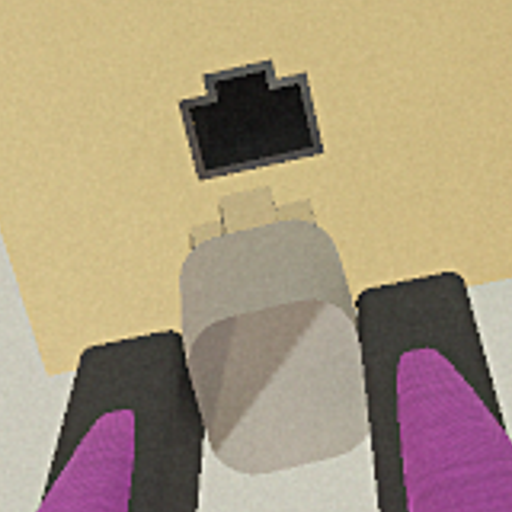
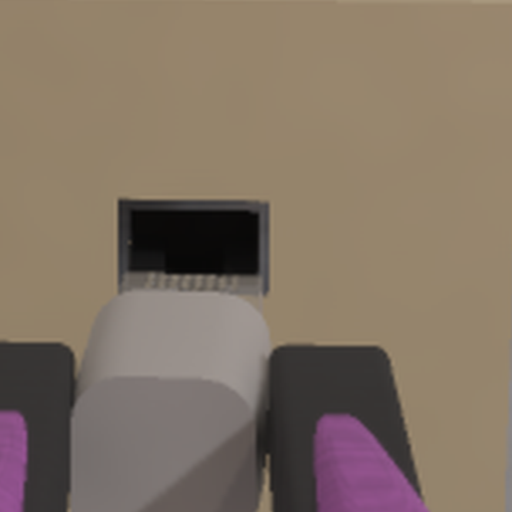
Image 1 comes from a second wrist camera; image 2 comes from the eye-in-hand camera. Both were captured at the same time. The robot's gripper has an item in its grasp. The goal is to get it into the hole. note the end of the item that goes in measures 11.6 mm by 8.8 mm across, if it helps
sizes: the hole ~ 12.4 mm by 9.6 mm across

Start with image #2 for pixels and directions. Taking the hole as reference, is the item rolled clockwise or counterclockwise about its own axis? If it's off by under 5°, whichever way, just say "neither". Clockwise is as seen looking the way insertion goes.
neither
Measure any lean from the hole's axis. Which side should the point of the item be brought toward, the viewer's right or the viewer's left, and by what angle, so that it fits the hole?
The viewer's left, 3.5°
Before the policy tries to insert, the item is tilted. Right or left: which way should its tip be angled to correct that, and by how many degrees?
Left, 3.5 degrees
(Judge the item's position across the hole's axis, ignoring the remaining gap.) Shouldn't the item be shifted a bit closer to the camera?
No
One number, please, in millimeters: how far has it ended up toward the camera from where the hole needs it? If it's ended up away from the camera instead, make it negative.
+3.4 mm
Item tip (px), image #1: (257, 244)
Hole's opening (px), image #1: (251, 127)
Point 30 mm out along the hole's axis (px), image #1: (250, 220)
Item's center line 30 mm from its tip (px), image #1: (279, 375)
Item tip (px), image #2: (193, 311)
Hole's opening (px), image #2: (193, 247)
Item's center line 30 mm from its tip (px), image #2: (165, 456)
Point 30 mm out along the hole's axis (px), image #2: (191, 363)
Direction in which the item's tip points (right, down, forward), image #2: [0.08, -0.19, 0.98]
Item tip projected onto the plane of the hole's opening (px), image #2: (195, 212)
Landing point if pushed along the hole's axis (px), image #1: (257, 157)
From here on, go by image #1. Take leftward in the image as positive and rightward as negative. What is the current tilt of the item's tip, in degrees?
3.4°
